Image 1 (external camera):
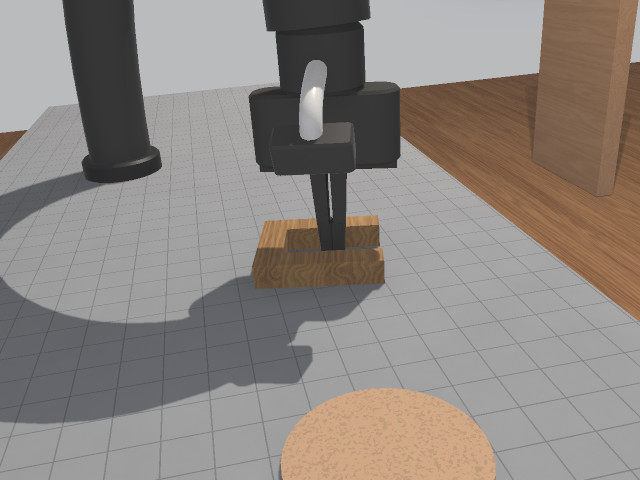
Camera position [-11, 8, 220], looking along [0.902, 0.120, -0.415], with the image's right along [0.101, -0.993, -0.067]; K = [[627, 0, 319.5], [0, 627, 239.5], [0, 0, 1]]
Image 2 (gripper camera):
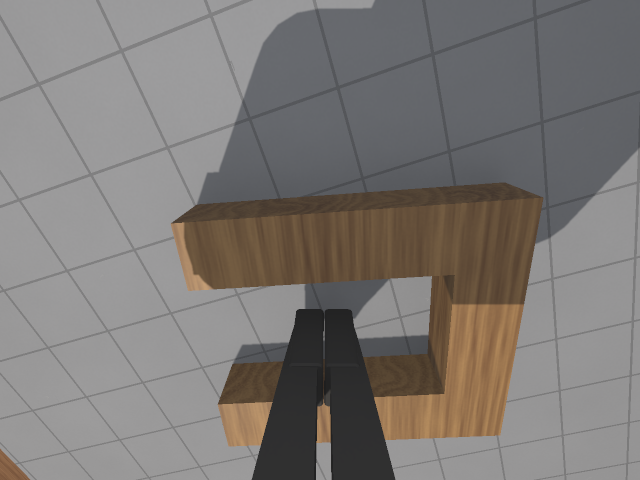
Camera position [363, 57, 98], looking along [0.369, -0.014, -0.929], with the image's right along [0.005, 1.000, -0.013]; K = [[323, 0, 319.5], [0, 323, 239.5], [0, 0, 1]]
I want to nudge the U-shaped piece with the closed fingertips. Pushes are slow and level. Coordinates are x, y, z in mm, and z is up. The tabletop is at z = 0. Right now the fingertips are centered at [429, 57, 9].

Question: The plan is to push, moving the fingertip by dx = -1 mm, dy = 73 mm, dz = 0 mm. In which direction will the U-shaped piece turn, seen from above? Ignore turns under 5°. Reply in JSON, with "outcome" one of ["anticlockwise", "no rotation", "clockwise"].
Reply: {"outcome": "no rotation"}

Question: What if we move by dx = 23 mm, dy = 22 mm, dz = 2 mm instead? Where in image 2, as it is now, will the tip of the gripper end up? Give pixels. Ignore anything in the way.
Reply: [386, 384]

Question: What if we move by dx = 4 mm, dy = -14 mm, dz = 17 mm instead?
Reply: [276, 374]
